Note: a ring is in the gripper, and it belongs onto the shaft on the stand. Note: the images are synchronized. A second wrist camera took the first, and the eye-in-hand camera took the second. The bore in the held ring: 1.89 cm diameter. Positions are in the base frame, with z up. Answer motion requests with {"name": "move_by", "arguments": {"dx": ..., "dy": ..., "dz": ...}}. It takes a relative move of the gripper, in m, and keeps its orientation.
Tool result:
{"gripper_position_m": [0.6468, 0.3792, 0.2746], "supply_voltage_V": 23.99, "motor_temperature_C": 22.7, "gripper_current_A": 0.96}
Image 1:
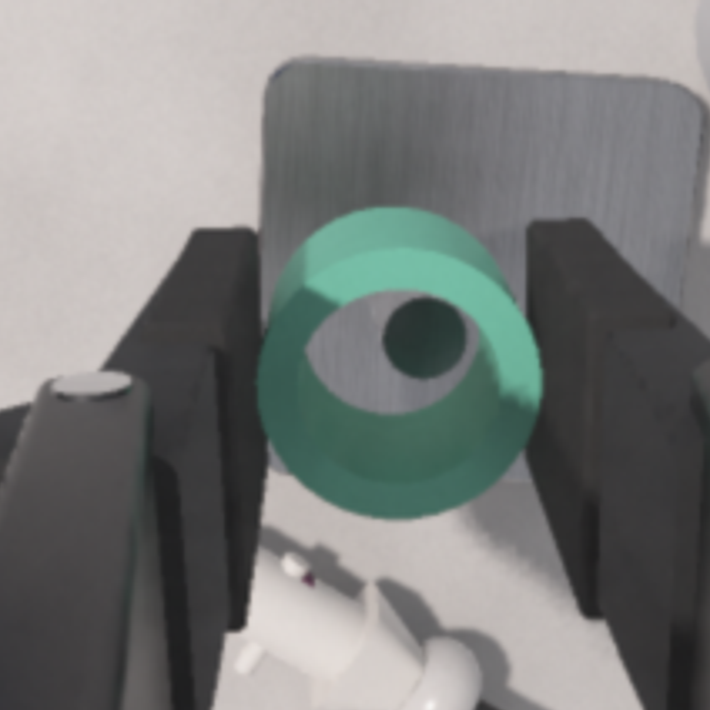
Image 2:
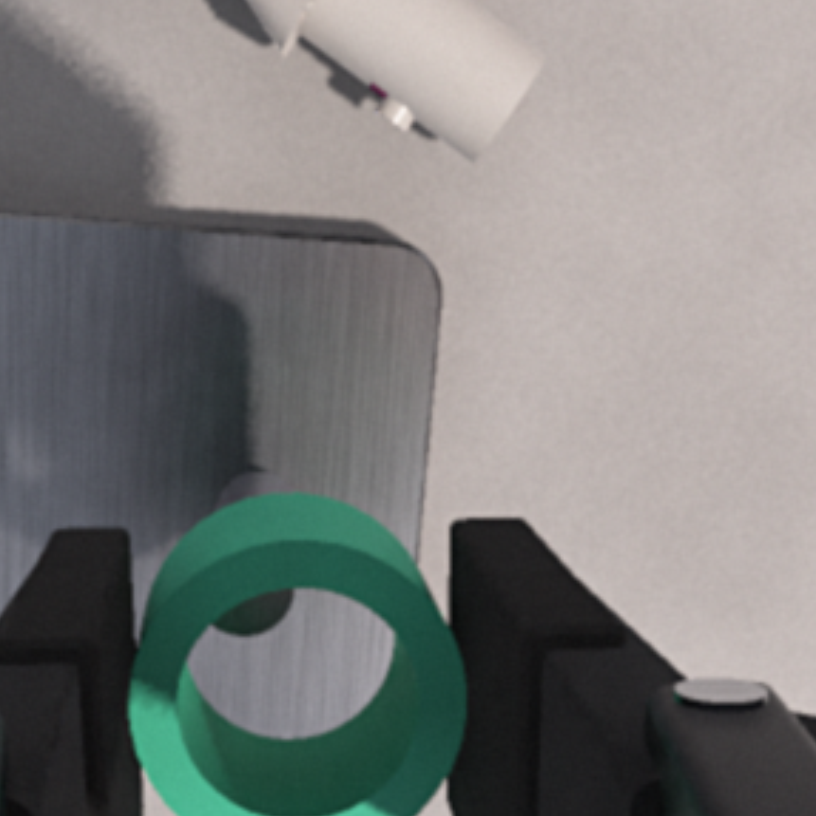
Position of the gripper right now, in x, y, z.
[0.6468, 0.3792, 0.2746]
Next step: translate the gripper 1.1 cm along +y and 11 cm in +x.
{"name": "move_by", "arguments": {"dx": 0.1100, "dy": 0.0110, "dz": 0.0000}}
